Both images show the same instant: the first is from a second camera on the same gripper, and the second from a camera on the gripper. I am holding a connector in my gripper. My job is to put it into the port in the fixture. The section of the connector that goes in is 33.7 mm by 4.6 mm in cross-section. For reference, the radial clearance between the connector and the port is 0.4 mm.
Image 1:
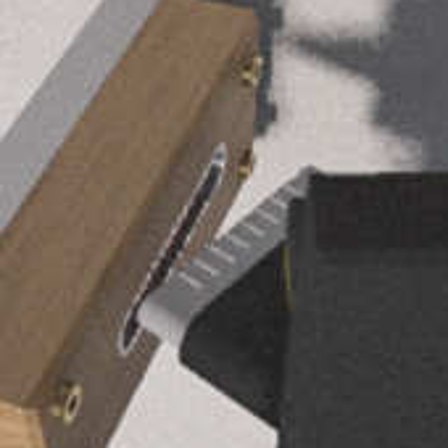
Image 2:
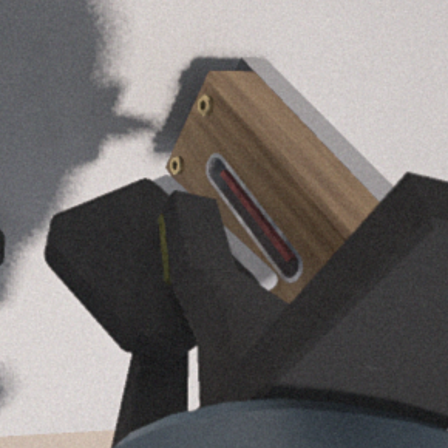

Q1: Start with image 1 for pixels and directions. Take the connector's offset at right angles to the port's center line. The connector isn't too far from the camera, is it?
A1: No, it isn't.
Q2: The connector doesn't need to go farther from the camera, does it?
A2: Yes, it does.
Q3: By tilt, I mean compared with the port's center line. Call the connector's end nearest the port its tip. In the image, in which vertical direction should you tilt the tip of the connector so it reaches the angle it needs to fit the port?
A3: Down
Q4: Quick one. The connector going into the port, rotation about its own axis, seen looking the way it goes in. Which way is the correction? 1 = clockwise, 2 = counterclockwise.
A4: 2
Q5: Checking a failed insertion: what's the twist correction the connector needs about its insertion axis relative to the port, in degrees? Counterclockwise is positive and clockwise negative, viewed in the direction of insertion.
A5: 3°
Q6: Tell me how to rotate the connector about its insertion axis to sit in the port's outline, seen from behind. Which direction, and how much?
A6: Counterclockwise, 3 degrees
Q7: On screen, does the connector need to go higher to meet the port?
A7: No
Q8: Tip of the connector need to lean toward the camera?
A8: Yes
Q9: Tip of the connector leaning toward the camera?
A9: No
